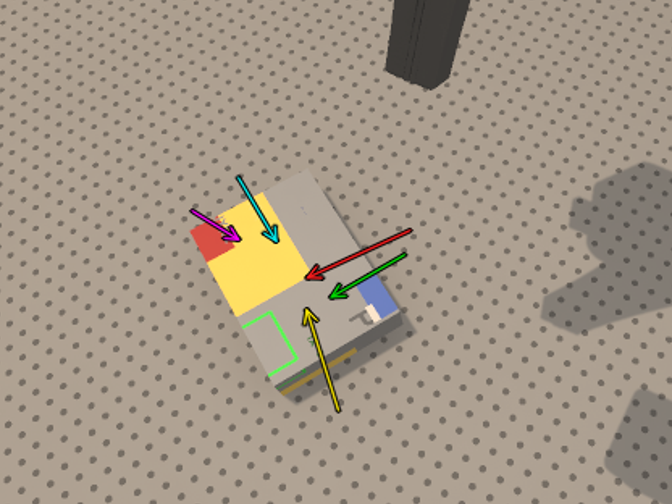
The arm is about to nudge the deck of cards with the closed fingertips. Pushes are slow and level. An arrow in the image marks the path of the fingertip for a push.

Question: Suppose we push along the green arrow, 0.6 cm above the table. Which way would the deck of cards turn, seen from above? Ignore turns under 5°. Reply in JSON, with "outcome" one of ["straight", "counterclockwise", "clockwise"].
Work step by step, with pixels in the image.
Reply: The push goes from [404, 254] to [331, 296].
In the image, it goes mostly left.
The center of mass is at [295, 277].
The push's line passes below the center of mass.
Pushing left, below the center of mass, turns it clockwise.
Answer: {"outcome": "clockwise"}
